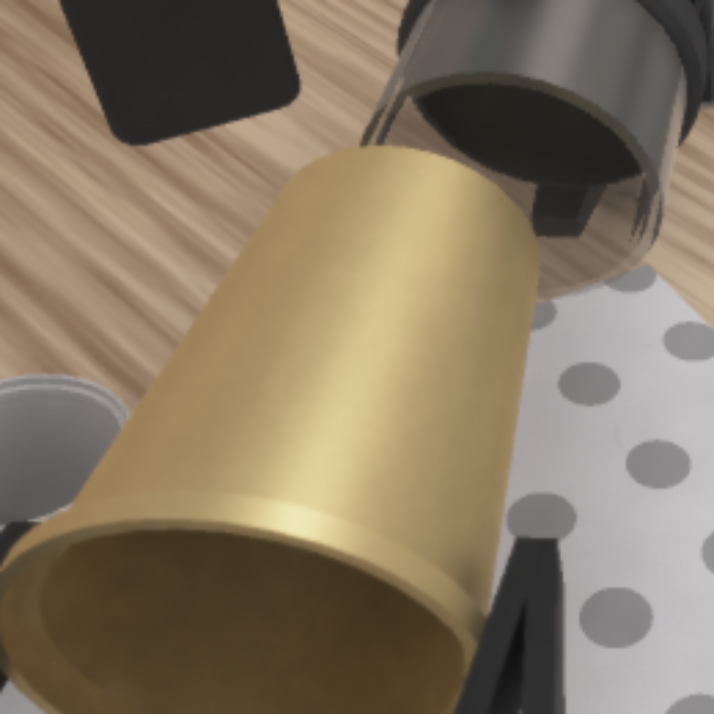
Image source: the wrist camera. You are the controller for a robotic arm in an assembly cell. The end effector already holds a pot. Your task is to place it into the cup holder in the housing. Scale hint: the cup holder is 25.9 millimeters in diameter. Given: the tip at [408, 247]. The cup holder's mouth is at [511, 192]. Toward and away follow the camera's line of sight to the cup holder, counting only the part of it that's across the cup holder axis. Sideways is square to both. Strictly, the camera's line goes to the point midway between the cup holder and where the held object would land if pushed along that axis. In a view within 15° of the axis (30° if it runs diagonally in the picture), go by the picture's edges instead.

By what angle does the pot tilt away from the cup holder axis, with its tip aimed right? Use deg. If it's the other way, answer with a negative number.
-1
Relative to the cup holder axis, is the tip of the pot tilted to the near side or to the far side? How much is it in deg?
far side, 1 degree
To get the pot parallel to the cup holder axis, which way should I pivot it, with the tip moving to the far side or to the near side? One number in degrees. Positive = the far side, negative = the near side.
-1
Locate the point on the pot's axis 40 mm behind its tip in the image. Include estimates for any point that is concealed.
[249, 662]
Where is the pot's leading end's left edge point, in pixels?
[275, 206]
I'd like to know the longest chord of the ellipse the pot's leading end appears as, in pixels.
272 px
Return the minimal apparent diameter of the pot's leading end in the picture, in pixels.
184 px
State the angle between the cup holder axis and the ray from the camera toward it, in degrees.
45 degrees
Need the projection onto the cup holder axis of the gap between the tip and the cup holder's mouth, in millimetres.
8.6 mm
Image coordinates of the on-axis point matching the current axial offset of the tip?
[489, 257]
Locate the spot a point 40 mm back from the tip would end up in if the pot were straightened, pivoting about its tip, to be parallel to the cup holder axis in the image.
[240, 668]
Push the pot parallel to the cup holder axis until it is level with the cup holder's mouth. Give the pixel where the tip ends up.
[434, 182]
